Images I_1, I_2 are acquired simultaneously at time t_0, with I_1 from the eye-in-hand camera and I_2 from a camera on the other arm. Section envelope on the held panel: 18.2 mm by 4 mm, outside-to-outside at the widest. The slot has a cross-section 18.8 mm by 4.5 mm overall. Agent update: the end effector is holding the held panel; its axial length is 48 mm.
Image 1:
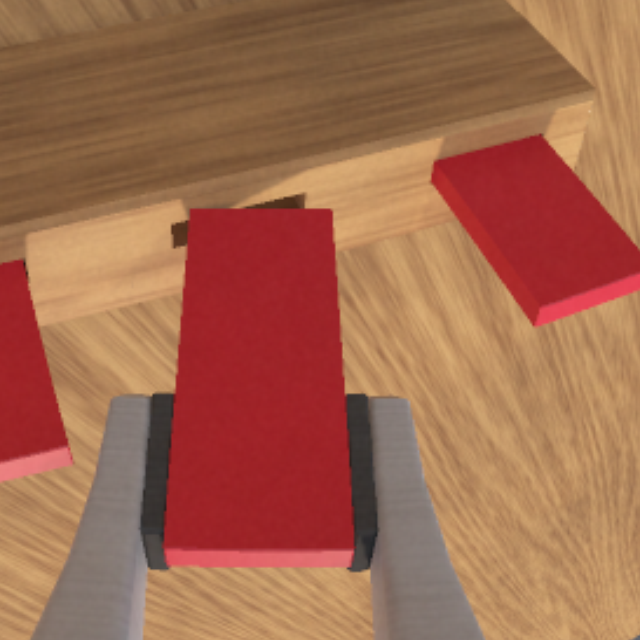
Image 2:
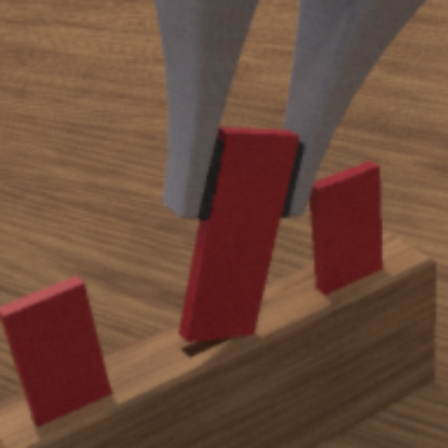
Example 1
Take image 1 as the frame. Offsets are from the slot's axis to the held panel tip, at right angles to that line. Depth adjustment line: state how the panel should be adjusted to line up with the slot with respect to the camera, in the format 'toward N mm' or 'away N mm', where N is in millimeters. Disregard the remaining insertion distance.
away 1.9 mm
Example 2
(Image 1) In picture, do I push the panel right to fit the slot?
No
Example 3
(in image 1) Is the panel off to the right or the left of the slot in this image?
The right
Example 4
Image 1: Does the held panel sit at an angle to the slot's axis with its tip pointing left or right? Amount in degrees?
Right, 18.5 degrees
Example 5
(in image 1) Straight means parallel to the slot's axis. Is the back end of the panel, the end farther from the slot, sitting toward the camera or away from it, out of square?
Toward the camera
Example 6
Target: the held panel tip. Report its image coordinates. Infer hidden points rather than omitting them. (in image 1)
[261, 218]
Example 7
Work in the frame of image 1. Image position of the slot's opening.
[239, 220]
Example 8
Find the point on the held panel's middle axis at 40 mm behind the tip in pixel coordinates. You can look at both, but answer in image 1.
[259, 486]
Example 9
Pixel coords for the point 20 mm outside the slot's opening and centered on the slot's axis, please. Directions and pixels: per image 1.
[293, 330]
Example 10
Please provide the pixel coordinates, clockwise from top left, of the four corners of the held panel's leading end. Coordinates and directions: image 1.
[190, 207], [332, 207], [330, 230], [191, 229]
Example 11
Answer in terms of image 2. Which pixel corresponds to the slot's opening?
[219, 337]
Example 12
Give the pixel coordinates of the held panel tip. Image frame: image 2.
[216, 335]
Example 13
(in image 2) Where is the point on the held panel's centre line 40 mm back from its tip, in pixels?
[251, 169]
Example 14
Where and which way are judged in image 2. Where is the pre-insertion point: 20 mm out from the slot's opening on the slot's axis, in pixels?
[208, 265]
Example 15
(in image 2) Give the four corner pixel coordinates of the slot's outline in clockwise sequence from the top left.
[180, 348], [248, 317], [258, 326], [189, 358]
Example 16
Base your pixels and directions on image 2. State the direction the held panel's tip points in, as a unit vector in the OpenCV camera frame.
[-0.23, 0.90, 0.37]
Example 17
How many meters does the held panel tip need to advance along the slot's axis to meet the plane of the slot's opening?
0.0032 m
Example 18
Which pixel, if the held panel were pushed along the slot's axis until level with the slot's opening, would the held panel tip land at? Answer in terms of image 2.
[218, 346]
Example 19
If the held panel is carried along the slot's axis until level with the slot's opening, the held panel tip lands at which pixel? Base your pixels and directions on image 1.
[252, 202]
